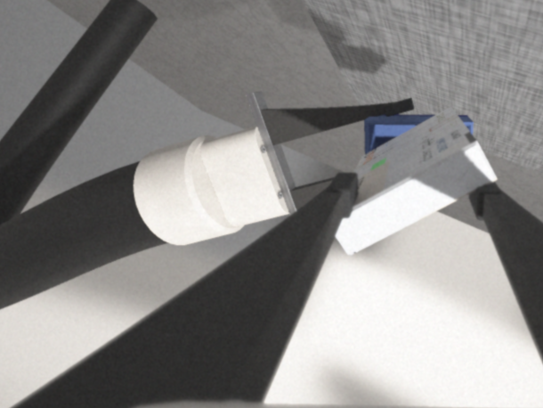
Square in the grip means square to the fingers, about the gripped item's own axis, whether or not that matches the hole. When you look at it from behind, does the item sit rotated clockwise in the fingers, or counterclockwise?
counterclockwise

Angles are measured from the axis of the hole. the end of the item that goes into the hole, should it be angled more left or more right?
right

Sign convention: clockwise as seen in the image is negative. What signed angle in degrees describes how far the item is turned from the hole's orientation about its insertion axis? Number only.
30

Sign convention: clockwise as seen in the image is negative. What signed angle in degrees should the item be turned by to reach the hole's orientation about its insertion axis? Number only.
-30

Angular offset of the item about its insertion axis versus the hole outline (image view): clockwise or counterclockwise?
counterclockwise

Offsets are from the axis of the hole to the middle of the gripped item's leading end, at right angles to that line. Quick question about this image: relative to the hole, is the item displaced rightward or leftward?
It's displaced leftward.

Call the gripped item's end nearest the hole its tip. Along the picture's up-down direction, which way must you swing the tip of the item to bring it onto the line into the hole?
Downward

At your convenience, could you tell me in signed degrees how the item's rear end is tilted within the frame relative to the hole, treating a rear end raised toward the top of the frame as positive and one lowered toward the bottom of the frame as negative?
-2°

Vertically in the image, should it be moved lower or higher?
Lower
